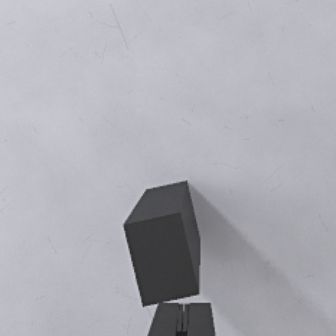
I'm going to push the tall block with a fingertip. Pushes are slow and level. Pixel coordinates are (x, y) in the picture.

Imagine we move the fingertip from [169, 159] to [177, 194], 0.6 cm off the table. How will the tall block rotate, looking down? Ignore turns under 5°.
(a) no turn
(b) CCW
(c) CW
c
